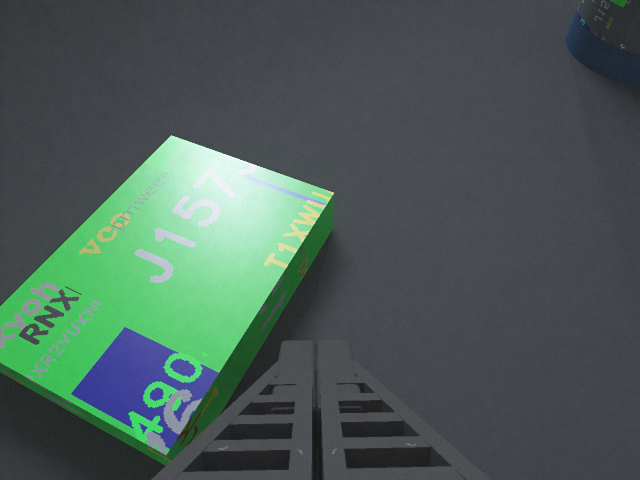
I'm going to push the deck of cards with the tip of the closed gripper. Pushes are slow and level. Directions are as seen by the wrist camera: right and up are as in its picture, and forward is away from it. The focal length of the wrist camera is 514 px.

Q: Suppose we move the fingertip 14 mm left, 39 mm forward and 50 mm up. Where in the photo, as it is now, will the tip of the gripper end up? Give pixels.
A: (277, 202)

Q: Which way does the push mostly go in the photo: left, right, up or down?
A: up

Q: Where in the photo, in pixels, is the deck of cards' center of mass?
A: (176, 276)

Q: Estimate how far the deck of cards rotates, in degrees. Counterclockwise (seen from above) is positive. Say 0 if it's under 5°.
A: 26
